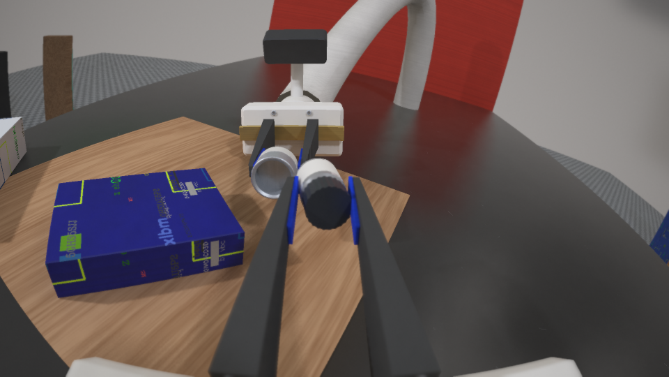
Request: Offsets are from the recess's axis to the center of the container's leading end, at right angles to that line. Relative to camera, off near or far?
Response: Near
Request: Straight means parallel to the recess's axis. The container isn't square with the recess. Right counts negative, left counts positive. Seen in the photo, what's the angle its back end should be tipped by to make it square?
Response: 9°
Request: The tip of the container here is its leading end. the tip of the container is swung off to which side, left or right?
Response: left
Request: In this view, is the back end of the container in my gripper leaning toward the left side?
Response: No
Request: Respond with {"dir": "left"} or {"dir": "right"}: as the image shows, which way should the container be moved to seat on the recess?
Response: {"dir": "left"}
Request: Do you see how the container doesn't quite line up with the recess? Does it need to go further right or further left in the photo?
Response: It needs to go further left.
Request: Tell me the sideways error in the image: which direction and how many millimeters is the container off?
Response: Right, 23.5 mm
